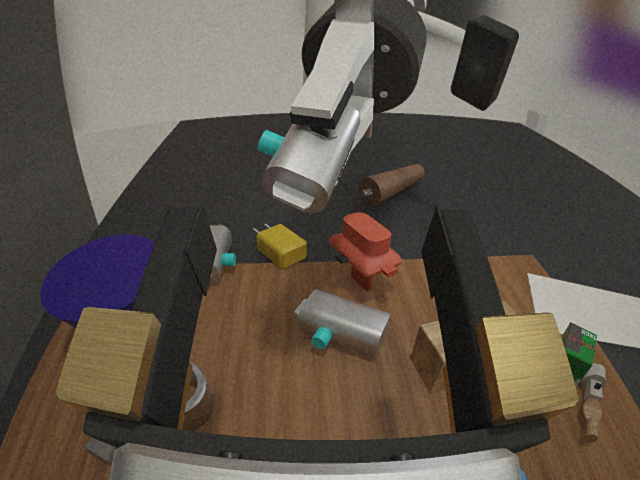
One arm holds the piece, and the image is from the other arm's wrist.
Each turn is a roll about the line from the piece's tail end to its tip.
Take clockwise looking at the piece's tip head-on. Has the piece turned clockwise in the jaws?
yes
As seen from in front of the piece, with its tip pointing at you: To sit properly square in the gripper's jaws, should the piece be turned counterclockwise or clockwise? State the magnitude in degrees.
counterclockwise, 21°
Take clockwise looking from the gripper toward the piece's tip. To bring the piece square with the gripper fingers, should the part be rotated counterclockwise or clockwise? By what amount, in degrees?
clockwise, 21°
